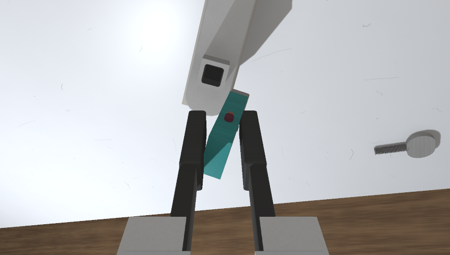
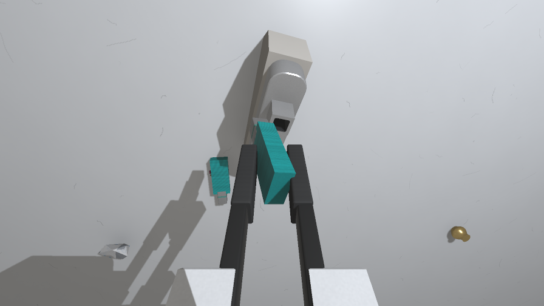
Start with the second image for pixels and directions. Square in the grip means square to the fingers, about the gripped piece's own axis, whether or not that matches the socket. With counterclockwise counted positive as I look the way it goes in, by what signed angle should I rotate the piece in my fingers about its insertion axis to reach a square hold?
14°

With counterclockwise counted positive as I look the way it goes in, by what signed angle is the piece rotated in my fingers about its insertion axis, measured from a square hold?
-14°

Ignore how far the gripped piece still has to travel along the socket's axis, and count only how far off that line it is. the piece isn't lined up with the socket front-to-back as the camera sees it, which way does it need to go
back, away from the camera

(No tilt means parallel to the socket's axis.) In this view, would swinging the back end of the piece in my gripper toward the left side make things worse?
No

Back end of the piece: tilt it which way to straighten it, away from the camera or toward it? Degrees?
Away from the camera, 10°

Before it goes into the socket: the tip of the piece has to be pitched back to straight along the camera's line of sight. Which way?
Toward the lens

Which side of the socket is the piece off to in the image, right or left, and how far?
Left, 14.1 mm

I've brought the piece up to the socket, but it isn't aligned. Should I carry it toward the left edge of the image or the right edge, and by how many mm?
The right edge, 14.1 mm

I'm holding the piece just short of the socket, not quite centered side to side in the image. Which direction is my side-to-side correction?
Rightward.
